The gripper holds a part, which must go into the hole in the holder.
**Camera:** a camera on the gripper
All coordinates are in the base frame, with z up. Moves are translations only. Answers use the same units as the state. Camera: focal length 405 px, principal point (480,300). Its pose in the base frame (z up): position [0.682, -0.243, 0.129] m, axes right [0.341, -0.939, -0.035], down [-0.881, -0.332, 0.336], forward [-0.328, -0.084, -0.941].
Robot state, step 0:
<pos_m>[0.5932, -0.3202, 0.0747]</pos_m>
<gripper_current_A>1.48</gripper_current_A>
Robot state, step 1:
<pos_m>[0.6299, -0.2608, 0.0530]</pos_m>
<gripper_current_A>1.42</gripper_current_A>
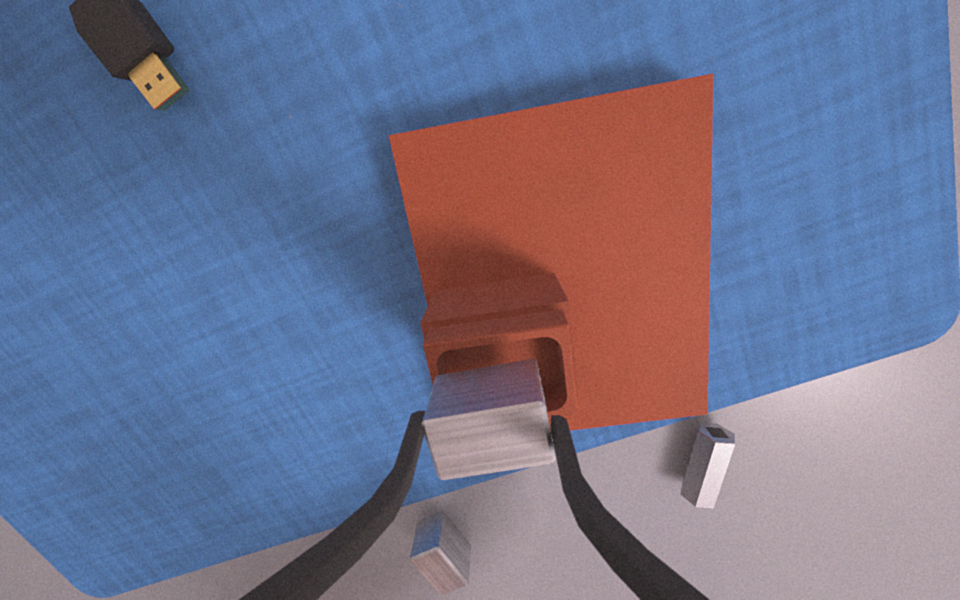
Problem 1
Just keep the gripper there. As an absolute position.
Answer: [0.6299, -0.2608, 0.0530]
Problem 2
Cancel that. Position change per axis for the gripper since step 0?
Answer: [0.0367, 0.0594, -0.0217]
